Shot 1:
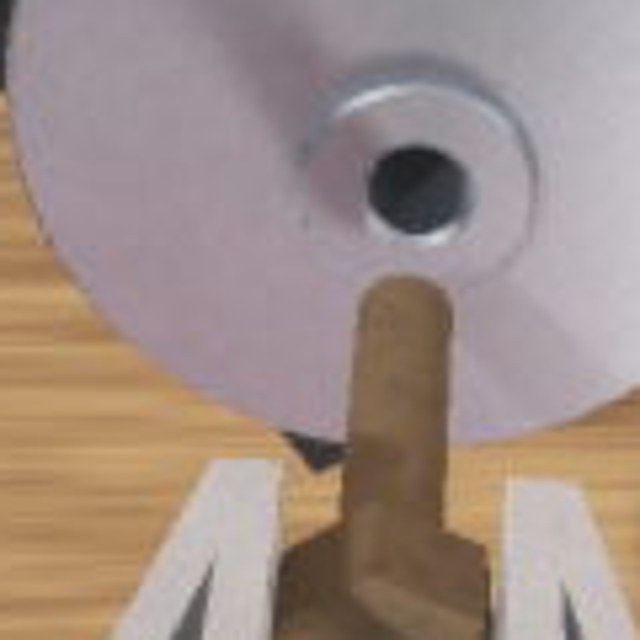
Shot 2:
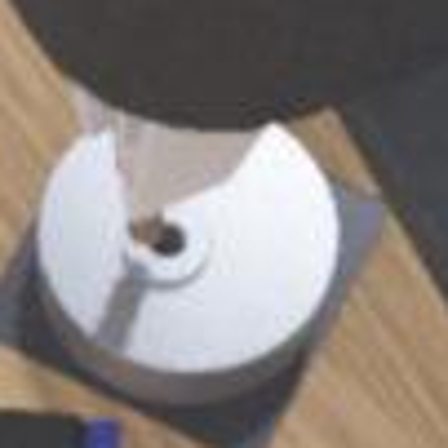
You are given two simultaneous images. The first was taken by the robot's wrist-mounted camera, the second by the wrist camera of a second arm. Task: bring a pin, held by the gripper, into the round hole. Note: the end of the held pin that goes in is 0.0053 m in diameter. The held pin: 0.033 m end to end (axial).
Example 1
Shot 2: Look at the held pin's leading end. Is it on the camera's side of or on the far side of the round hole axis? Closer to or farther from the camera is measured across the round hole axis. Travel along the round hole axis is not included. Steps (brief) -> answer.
Shot 2: tip at [144, 230], round hole at [167, 239]
Shot 1: tip at [405, 315], round hole at [417, 195]
Let g be the gap along the axis, d the offset away from shot 2's camera, and s the offset to the right in shot 2
s ≈ -3.5 mm
In shot 2 it looks 0.9 mm out along the axis: 0.4 g + 0.92 d + 0.01 s = 0.9
In shot 1 it looks 6.7 mm out along the axis: 0.47 g - 0.46 d - 0.75 s = 6.7
Solving: g = 6.8 mm, d = -1.9 mm
=> camera's side
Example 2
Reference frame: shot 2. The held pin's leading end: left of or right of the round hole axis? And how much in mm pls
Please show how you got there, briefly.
Tip at [144, 230], round hole at [167, 239]
Gap along the axis ≈ 6.7 mm
Pushed straight in, it lands at [142, 248]
Its miss has a component of 23.2 px left
Scale that way ≈ 6.62 px/mm
Offset = 23.2 / 6.62 = 3.5 mm
=> 3.5 mm left
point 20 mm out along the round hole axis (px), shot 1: [404, 382]
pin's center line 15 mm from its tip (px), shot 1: [395, 465]
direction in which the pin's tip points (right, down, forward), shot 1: [0.06, -0.55, 0.83]
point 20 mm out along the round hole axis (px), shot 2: [173, 183]
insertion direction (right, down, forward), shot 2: [0.04, 0.38, 0.92]
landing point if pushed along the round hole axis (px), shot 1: [409, 256]
